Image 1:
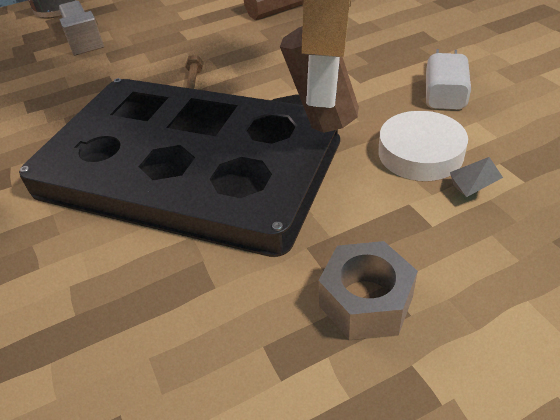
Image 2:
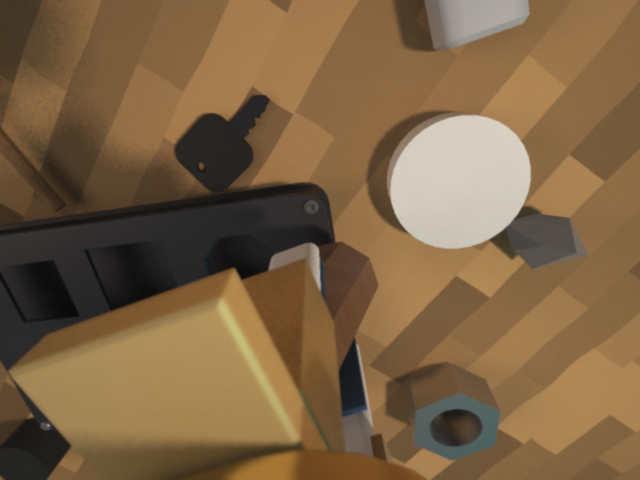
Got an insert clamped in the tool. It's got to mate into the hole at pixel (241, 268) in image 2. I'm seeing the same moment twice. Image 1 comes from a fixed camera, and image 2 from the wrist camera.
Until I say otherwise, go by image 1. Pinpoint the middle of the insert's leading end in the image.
(335, 117)

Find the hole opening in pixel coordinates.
(271, 127)

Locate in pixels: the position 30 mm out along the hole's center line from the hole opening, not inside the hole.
(266, 84)

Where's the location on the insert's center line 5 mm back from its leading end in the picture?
(332, 110)

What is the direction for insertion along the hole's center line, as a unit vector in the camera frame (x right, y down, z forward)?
[0.07, 0.71, 0.70]

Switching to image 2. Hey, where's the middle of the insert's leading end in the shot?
(339, 276)

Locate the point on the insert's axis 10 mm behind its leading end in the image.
(330, 291)

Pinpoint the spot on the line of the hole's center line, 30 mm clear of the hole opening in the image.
(219, 309)

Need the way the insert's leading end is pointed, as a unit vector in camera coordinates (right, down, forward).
[0.37, -0.41, 0.84]

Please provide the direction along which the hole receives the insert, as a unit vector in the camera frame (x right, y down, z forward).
[0.06, -0.39, 0.92]

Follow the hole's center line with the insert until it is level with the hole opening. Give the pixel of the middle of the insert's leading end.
(340, 258)

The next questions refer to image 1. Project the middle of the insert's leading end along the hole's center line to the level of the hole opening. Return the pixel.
(335, 138)

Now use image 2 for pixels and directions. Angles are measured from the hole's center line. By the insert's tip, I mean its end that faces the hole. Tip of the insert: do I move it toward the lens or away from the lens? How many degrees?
Away from the lens, 8.2°

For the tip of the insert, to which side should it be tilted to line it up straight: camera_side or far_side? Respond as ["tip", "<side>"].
["tip", "far_side"]

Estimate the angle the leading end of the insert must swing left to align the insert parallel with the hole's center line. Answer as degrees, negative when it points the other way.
16.5

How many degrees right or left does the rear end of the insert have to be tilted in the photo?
16.5° right.

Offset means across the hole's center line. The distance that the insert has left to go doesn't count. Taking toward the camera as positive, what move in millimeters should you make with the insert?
-17.2 mm

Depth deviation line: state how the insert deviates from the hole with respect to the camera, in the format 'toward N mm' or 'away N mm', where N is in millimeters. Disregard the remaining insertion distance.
toward 17.2 mm

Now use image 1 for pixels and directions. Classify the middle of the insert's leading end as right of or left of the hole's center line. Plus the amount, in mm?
38.1 mm right

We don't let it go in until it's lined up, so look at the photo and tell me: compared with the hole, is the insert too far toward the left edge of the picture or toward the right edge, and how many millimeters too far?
Toward the right edge, 38.1 mm
